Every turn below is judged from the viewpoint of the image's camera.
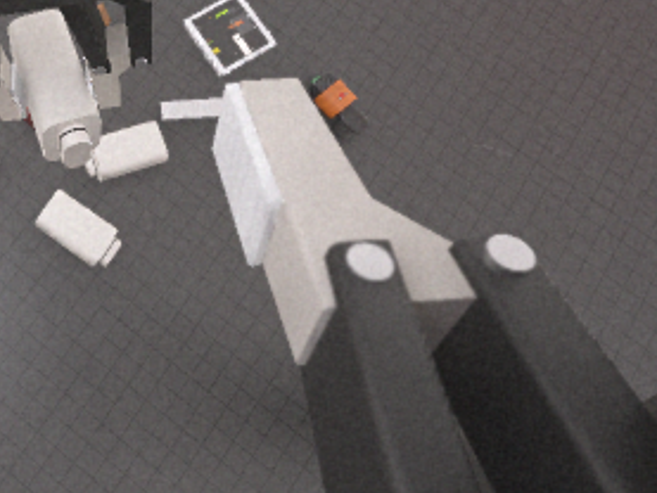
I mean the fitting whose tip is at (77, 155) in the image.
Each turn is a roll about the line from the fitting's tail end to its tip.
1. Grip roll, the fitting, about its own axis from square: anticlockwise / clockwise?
Clockwise
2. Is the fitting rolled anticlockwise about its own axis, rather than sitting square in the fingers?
No
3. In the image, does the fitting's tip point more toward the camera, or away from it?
Toward
